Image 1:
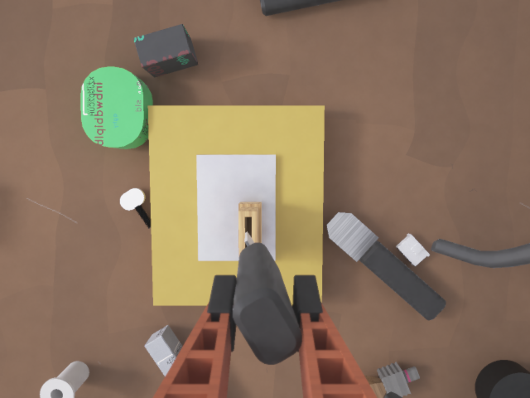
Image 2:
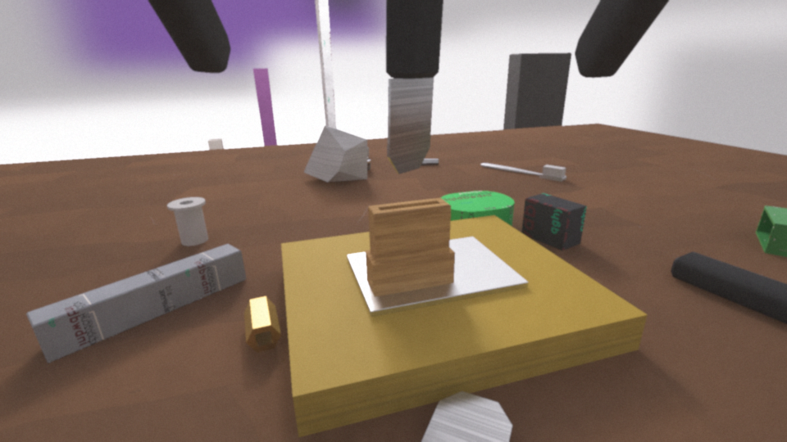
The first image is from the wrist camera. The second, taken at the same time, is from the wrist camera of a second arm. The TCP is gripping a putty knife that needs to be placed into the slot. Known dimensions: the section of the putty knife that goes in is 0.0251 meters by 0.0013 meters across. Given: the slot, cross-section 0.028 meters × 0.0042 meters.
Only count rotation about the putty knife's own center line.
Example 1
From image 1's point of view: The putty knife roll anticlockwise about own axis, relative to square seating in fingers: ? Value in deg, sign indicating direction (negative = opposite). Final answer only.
30
